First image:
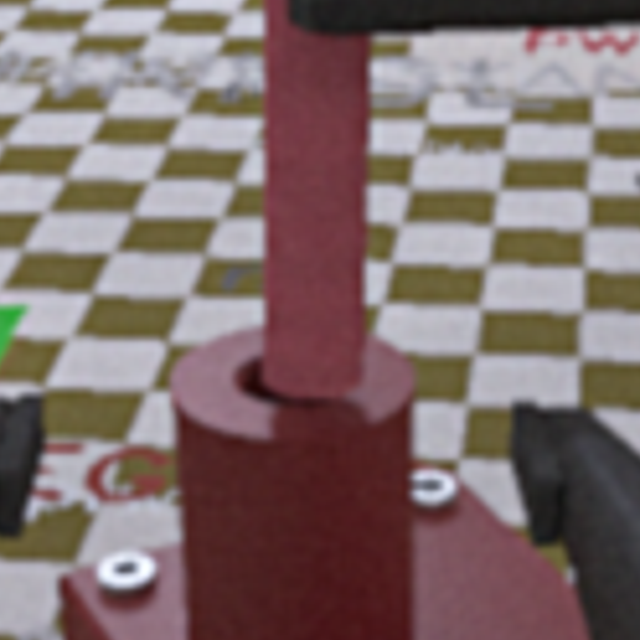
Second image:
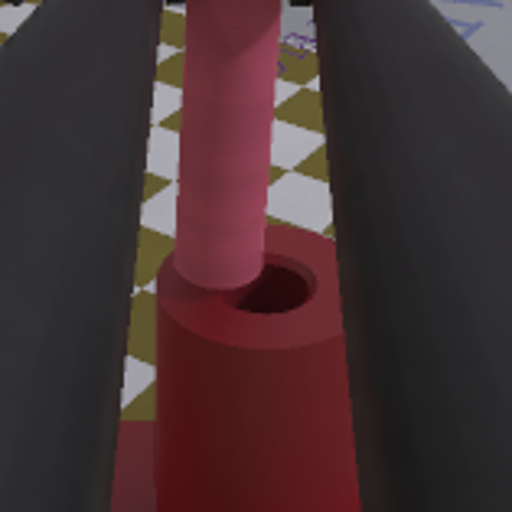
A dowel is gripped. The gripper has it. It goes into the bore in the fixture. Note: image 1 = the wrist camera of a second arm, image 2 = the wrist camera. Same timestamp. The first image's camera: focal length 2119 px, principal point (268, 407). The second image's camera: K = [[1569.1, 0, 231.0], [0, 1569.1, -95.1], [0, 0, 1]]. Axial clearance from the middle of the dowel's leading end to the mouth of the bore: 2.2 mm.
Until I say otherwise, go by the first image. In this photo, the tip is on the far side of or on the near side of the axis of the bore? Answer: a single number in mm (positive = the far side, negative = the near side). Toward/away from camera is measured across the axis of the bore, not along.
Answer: -4
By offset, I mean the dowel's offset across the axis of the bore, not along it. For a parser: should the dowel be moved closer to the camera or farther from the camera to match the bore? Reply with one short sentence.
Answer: It should be moved farther from the camera.
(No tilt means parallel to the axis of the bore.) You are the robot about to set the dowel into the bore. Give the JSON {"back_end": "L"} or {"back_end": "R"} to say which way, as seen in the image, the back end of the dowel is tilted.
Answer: {"back_end": "R"}
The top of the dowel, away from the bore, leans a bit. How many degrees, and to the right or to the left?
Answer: 2° to the right
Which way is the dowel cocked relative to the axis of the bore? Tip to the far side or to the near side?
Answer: near side
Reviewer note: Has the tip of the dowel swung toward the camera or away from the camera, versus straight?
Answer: The tip has swung 4° toward the camera.
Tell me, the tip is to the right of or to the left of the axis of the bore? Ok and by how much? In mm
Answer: right, 2 mm
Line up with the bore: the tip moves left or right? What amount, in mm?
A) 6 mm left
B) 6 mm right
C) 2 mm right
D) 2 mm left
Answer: D
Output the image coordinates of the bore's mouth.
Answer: (292, 377)
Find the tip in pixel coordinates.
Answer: (313, 376)
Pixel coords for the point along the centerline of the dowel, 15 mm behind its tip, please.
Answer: (315, 208)
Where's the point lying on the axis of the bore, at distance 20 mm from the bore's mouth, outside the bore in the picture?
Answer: (285, 161)
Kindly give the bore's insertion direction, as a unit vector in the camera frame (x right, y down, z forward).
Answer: [0.03, 0.87, 0.49]
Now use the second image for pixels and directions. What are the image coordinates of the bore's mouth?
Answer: (264, 282)
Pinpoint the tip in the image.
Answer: (218, 261)
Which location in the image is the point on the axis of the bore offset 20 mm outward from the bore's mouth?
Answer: (269, 98)
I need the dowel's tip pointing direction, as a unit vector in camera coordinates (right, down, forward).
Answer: [-0.05, 0.91, 0.40]
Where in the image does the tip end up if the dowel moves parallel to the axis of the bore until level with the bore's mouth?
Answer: (217, 281)
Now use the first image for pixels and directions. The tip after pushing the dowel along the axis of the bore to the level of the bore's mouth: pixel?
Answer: (314, 399)
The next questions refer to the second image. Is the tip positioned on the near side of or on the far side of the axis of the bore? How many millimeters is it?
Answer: 0 mm
